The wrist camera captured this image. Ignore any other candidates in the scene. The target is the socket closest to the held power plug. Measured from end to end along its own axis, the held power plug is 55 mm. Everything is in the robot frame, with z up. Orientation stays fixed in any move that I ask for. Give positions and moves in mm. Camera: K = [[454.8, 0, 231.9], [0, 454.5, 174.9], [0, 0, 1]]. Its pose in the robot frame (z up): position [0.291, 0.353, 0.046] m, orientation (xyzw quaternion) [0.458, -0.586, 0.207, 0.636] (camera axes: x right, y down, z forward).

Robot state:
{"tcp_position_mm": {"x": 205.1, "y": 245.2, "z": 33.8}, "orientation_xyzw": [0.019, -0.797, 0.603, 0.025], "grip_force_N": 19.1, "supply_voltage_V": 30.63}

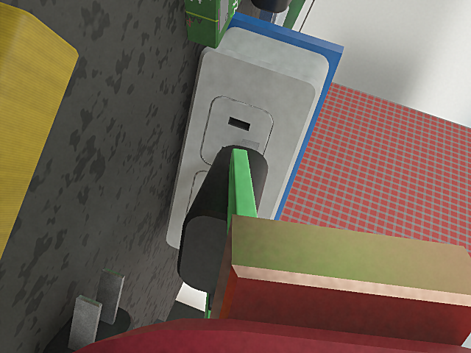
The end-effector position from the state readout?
{"x": 205.1, "y": 245.2, "z": 33.8}

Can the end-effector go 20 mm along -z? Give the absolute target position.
{"x": 205.1, "y": 245.2, "z": 13.8}

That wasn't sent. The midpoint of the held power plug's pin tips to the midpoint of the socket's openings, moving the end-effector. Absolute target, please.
{"x": 209.6, "y": 243.7, "z": 27.3}
